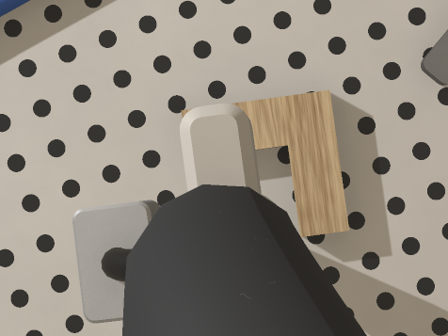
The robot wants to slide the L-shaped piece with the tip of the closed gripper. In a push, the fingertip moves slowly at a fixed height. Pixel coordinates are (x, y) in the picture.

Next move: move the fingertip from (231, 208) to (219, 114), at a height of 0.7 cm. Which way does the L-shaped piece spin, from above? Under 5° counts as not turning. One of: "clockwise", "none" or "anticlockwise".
clockwise
